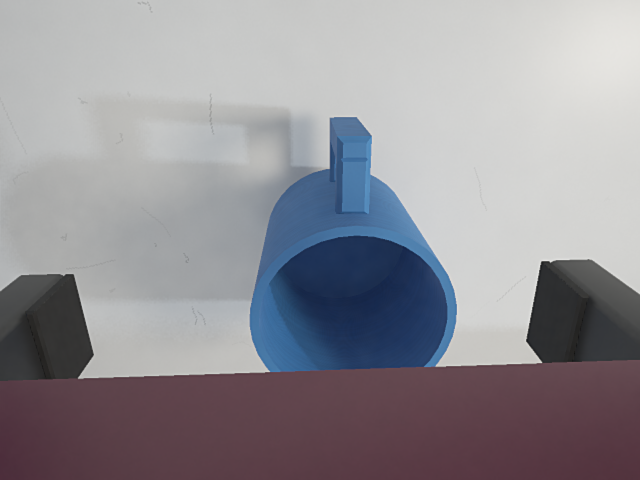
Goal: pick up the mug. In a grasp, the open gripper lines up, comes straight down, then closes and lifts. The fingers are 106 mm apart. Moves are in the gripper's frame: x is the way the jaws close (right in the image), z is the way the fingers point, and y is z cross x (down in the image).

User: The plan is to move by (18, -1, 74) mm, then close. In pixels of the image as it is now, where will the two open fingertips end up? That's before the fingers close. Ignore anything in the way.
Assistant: (219, 208) and (490, 201)

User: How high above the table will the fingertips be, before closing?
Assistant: 58 mm

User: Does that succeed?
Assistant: Yes

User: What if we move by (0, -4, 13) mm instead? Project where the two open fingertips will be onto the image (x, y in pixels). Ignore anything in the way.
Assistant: (104, 273) and (511, 261)

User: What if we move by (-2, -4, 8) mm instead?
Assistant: (89, 285) and (513, 273)
